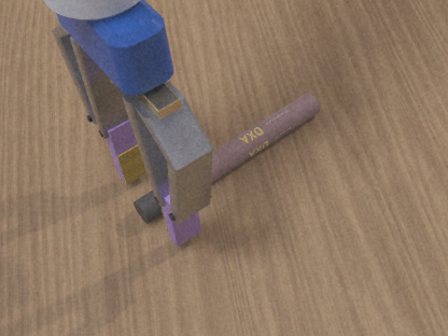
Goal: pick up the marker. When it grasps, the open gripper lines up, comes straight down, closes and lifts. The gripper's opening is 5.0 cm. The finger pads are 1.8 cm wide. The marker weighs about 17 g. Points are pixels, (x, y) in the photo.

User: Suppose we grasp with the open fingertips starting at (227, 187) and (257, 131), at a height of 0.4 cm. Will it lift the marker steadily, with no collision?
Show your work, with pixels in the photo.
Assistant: Way in: a finger hits the marker at (267, 123).
Answer: No
